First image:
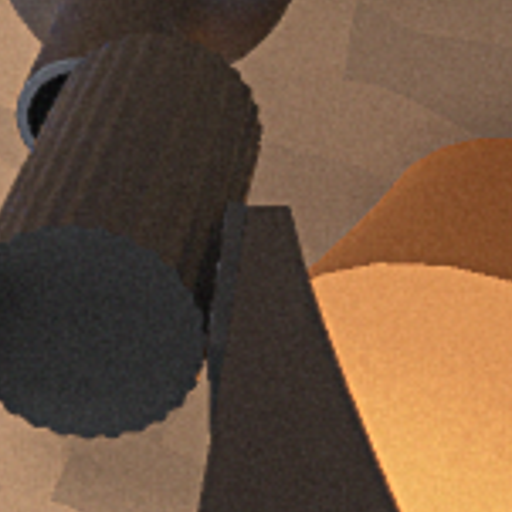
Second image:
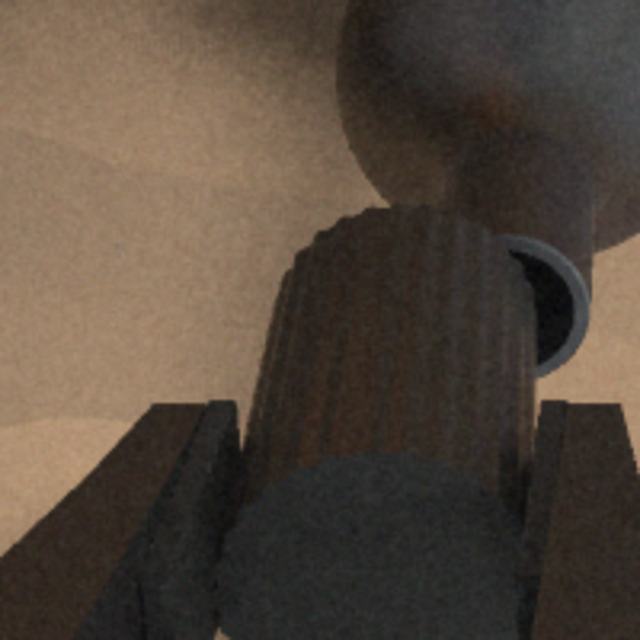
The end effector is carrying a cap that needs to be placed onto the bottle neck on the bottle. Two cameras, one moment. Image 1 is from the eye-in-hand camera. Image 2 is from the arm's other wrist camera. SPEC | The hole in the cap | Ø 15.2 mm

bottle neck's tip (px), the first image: (82, 120)
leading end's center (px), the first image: (159, 124)
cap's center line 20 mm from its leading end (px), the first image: (111, 251)
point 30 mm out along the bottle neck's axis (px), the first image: (8, 323)
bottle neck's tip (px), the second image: (505, 312)
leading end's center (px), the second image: (405, 319)
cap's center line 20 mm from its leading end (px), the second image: (387, 482)
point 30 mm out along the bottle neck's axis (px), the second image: (473, 572)
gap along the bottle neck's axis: 0.0007 m
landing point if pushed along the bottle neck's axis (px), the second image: (406, 314)
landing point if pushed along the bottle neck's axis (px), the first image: (160, 121)

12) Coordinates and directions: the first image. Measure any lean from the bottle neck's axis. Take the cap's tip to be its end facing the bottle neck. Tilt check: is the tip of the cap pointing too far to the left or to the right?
right

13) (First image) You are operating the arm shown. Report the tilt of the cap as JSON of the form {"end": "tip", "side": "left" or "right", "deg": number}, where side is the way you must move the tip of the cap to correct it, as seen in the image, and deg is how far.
{"end": "tip", "side": "left", "deg": 3}

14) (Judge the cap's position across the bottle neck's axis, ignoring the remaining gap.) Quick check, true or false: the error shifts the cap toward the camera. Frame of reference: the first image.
True

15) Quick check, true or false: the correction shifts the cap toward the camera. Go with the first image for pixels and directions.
False

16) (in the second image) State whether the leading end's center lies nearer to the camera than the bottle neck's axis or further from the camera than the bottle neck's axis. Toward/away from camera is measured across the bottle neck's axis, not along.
further

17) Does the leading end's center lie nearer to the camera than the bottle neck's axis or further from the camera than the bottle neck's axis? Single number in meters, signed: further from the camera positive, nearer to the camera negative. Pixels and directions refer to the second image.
+0.0014

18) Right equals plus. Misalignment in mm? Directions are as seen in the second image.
-7.5 mm

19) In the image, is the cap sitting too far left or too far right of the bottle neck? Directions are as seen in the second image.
Left
